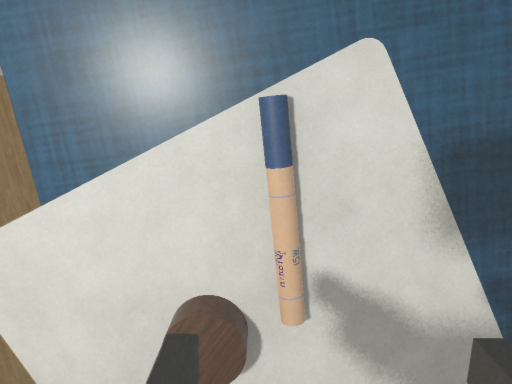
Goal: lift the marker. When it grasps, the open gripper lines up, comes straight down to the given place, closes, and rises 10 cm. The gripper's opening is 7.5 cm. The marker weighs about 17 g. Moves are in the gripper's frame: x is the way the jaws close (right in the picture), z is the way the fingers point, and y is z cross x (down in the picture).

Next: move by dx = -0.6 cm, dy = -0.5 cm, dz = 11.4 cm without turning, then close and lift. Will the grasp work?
No

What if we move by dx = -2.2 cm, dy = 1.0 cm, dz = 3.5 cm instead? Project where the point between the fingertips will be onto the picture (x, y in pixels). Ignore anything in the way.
(257, 316)

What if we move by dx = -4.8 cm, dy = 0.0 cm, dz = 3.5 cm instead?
(187, 291)
